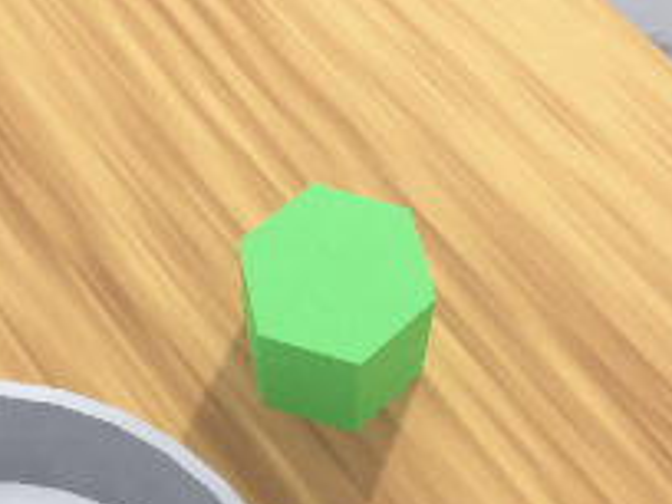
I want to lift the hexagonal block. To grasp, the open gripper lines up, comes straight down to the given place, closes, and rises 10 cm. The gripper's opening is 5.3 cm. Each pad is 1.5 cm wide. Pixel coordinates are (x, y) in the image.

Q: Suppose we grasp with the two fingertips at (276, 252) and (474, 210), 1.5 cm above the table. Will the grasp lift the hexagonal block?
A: No.
